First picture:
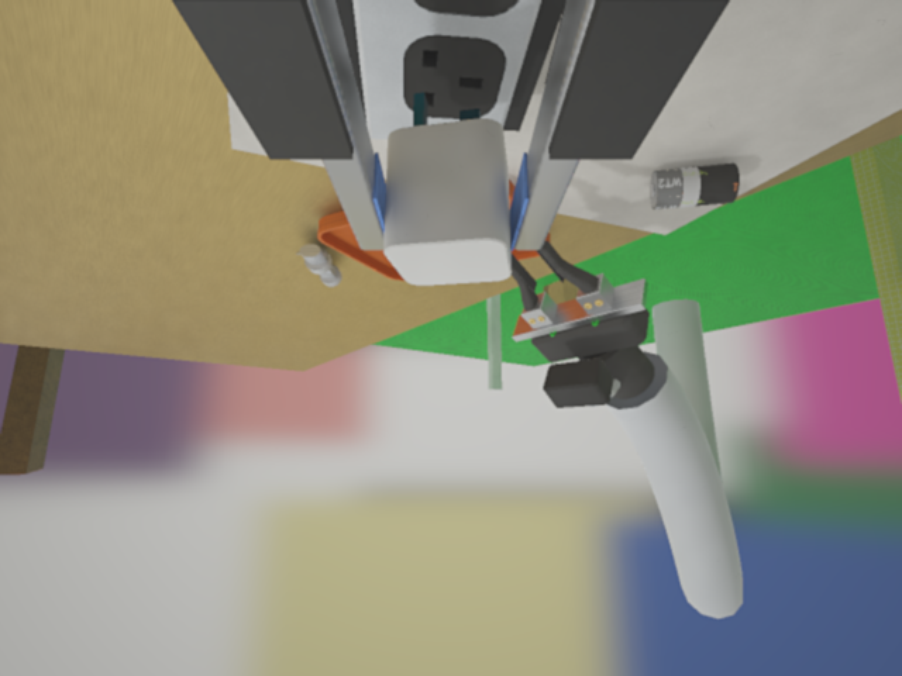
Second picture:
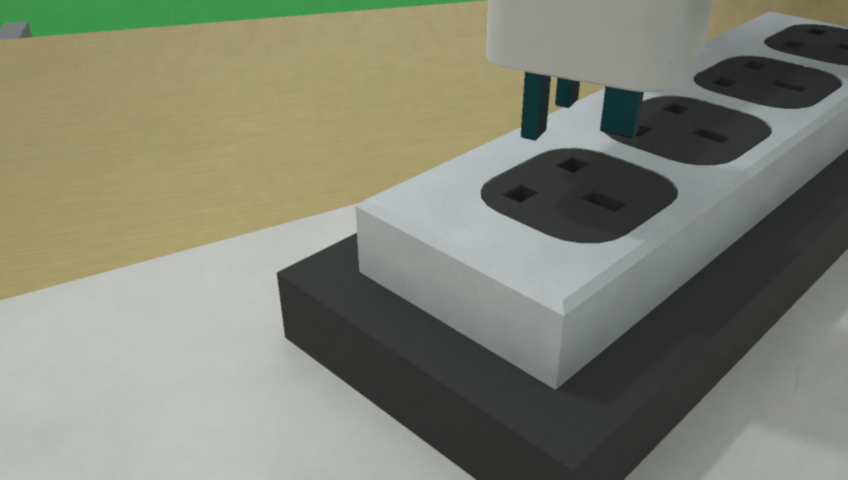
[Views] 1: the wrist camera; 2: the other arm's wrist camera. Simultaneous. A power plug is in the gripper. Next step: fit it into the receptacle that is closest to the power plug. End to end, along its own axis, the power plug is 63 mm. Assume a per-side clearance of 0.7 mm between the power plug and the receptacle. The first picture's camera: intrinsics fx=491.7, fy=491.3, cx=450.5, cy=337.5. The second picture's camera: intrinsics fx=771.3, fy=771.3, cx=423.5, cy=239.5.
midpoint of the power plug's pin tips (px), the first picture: (451, 114)
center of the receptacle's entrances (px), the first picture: (452, 82)
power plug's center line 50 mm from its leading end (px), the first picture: (451, 232)
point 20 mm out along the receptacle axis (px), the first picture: (452, 125)
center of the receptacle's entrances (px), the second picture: (579, 190)
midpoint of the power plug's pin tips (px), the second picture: (587, 126)
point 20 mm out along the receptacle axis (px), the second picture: (587, 115)
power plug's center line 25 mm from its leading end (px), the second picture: (600, 22)
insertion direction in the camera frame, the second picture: [0.00, 0.85, 0.53]
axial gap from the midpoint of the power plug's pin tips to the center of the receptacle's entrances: 16 mm
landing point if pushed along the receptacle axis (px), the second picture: (580, 186)
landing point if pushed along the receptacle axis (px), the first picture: (451, 78)

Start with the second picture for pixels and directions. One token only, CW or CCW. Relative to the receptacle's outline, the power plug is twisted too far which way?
CCW

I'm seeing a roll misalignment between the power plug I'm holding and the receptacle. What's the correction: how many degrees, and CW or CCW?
16° CW

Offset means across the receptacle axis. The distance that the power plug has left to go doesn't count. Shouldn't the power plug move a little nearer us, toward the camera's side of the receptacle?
Yes

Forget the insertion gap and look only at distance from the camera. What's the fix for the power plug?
Move it toward the camera.

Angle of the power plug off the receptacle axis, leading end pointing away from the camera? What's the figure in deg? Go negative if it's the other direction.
0

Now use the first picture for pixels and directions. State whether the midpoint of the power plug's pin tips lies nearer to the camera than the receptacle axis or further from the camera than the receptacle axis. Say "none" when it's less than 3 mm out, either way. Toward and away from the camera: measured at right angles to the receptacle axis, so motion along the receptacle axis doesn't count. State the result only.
none

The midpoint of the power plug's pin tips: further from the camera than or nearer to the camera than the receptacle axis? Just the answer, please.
nearer
